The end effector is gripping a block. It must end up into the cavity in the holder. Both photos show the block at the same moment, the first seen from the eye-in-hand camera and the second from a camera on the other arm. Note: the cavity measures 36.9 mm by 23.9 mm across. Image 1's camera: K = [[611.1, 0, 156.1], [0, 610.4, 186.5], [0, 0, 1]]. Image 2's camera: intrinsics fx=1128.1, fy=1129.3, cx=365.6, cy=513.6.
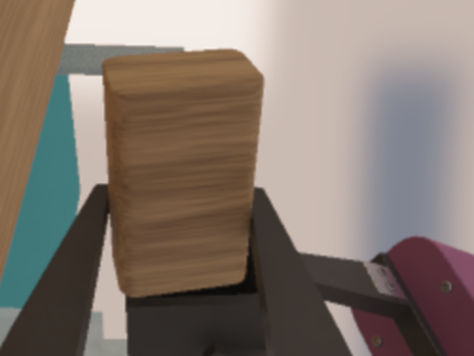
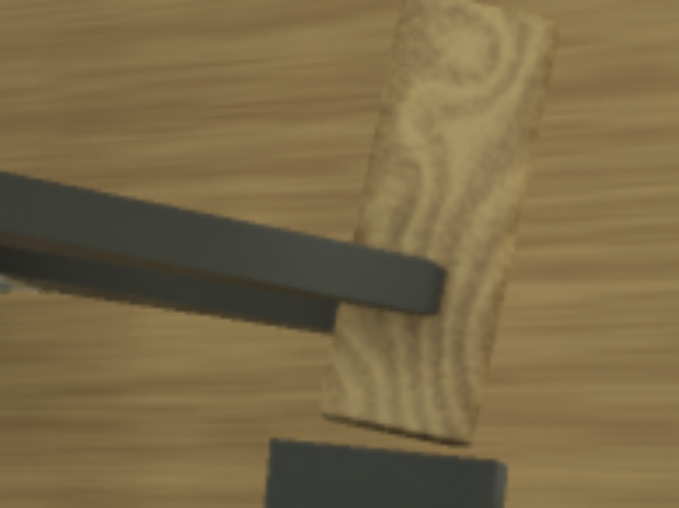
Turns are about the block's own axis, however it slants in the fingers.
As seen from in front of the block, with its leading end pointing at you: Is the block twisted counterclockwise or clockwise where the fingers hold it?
Clockwise
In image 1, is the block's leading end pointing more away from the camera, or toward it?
Away
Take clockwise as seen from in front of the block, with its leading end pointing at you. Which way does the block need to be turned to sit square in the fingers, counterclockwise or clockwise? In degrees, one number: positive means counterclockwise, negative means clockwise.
14
